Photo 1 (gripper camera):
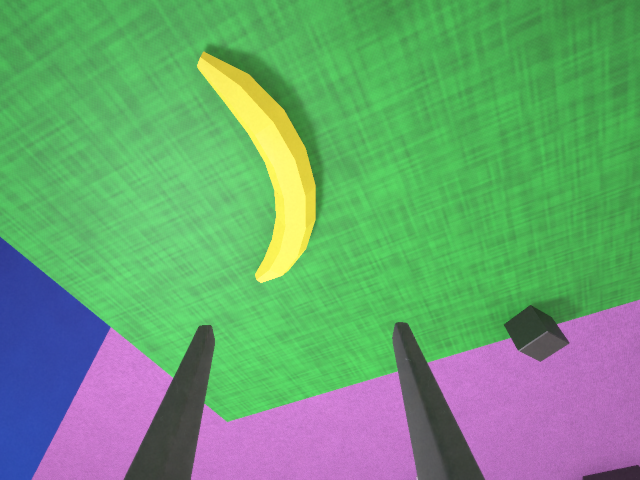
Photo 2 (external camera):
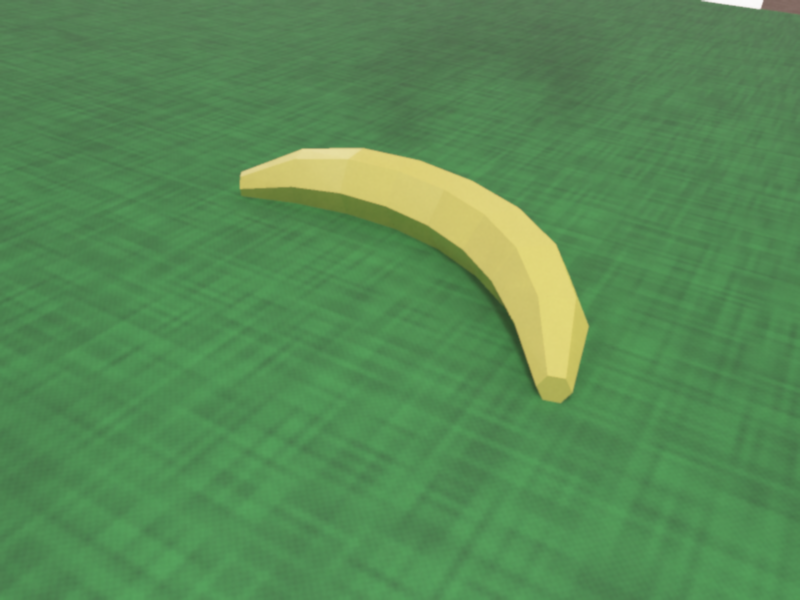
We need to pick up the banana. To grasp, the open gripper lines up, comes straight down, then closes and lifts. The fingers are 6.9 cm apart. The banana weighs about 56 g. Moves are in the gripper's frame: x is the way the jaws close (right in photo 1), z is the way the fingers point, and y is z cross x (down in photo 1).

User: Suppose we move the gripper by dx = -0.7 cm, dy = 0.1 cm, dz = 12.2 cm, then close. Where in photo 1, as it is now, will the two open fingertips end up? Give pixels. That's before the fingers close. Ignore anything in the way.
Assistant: [239, 182] and [346, 183]

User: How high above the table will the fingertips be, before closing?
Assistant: 0.5 cm

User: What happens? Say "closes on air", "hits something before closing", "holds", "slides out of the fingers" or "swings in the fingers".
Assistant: holds

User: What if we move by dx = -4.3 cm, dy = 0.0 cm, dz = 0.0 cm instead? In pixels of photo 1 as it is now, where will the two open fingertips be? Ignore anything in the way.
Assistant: [98, 335] and [282, 332]

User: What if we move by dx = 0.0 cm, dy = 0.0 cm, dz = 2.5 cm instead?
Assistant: [224, 287] and [382, 286]

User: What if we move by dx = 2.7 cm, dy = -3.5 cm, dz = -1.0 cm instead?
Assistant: [278, 283] and [497, 281]

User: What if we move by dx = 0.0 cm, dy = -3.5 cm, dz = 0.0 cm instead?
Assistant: [198, 263] and [407, 261]

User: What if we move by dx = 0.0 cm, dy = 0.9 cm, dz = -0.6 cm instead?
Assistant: [214, 361] and [393, 358]

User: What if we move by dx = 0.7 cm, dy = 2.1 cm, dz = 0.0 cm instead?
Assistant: [238, 366] and [403, 363]

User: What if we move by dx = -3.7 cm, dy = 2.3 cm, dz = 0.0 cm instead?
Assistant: [131, 371] and [299, 368]

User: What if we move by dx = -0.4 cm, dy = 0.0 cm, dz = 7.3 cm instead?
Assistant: [232, 225] and [360, 224]
